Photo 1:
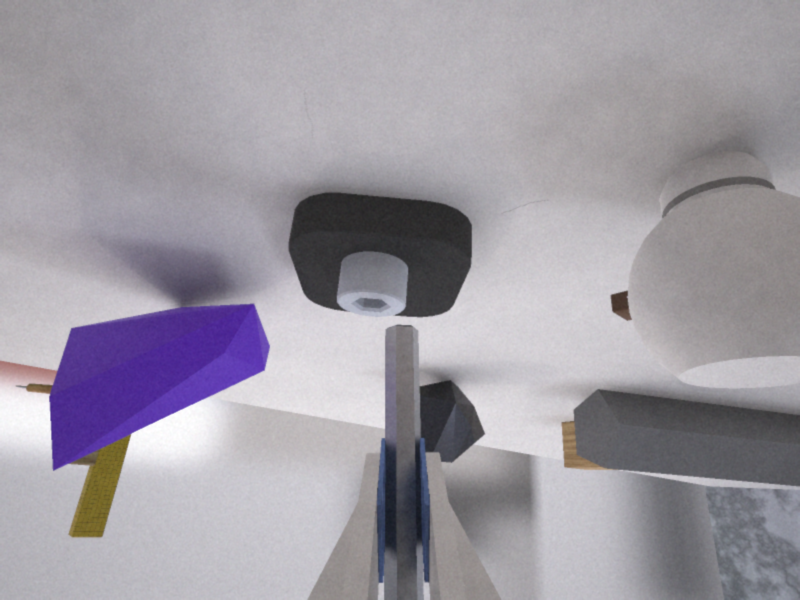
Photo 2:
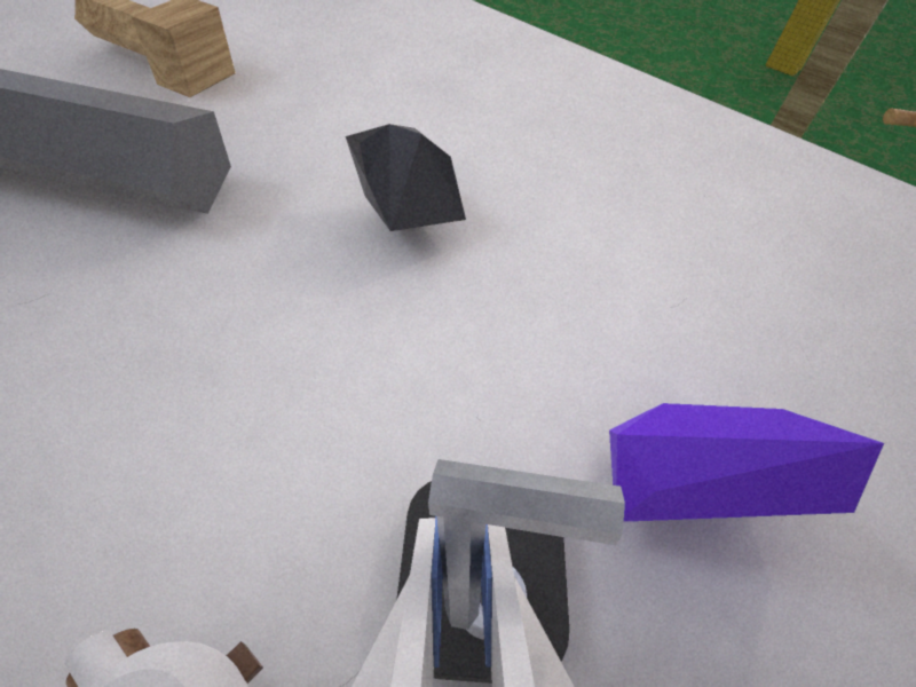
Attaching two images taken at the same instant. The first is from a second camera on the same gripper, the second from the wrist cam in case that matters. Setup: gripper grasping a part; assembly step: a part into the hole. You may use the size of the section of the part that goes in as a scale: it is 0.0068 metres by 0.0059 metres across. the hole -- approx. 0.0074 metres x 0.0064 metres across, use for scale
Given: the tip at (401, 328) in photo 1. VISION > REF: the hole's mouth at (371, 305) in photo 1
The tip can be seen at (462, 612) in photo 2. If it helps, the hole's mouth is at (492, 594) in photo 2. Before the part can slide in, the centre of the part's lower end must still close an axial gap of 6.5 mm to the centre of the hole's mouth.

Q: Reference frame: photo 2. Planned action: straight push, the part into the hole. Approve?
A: Not yet. Tilt the part's rear end 4.3° right and 3.6° down in the image, pivoting on its tip. Roll it 6.4° counterclockwise, as seen from its rear end. Move the part 7 mm right and 5 mm up in the image. Then slide it straight in.
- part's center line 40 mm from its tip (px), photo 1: (403, 549)
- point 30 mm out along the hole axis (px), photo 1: (356, 448)
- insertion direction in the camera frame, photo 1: [0.07, -0.92, 0.38]
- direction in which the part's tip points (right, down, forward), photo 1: [-0.01, -0.95, 0.32]
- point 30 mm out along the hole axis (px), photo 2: (513, 553)
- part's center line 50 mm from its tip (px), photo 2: (461, 506)
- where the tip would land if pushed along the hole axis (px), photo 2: (459, 618)
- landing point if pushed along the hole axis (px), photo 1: (404, 298)
